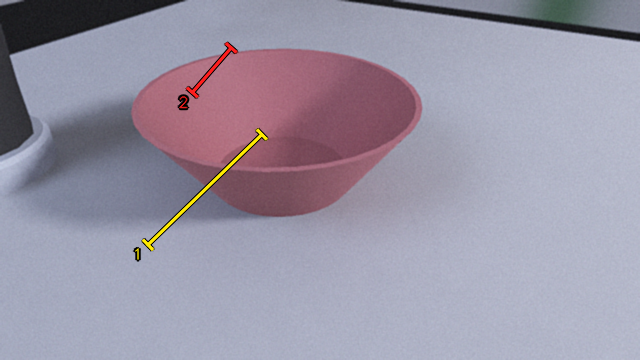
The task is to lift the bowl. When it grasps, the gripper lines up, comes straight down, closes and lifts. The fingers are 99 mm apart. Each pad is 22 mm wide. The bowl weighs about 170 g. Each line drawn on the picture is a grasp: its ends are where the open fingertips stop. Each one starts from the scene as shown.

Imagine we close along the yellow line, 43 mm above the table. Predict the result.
It swings in the fingers, since they grip too far from its center of mass.

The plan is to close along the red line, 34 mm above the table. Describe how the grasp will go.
A finger hits the bowl on the way in.

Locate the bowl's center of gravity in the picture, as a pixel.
[281, 141]
